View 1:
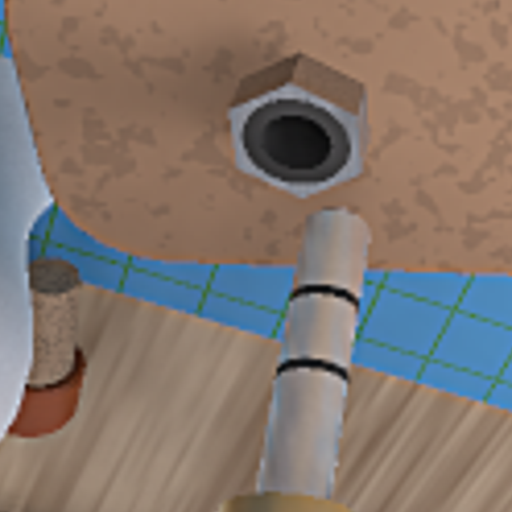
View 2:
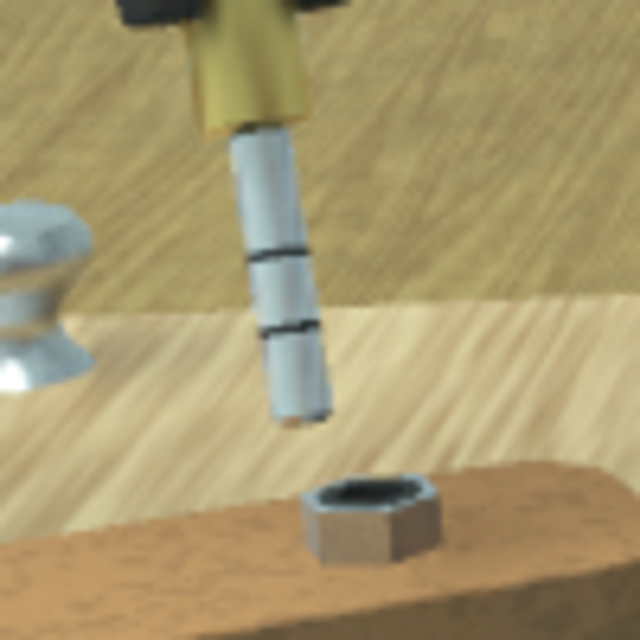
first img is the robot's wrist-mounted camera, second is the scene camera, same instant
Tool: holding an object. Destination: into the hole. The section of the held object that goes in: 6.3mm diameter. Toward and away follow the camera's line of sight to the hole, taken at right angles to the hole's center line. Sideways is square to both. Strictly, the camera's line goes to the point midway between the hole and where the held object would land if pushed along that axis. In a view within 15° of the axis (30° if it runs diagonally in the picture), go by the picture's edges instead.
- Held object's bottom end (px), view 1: [338, 219]
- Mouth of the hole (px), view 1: [296, 142]
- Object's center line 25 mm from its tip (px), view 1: [298, 461]
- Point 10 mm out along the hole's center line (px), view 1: [276, 206]
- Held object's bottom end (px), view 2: [305, 425]
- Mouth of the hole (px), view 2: [369, 493]
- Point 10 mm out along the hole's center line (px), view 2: [359, 396]
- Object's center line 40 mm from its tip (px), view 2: [240, 26]
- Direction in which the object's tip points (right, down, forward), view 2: [0.16, 0.99, -0.02]
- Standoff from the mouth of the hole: 7 mm
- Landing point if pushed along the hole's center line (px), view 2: [311, 491]
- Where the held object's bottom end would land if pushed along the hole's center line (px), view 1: [348, 176]
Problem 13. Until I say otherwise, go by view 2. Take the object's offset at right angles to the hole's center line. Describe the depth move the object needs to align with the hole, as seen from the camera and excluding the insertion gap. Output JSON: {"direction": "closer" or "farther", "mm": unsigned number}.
{"direction": "closer", "mm": 3}
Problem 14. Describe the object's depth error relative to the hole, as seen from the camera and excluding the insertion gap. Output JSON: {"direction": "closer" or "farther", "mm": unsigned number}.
{"direction": "farther", "mm": 3}
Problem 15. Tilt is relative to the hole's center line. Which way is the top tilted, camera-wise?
Away from the camera.
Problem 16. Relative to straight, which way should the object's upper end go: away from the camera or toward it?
Its upper end should go toward the camera.
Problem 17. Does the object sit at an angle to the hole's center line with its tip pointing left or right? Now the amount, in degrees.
Right, 3.5°
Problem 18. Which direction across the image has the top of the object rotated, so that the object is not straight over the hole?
Left
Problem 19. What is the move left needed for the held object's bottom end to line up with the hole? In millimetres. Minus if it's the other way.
-6
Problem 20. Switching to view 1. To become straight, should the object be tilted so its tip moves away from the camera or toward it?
It should be tilted so its tip moves away from the camera.
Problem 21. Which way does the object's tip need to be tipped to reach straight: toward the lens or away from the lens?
Away from the lens, by 17.9°.
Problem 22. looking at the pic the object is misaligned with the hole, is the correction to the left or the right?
to the left
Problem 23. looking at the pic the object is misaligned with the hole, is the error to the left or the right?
to the right
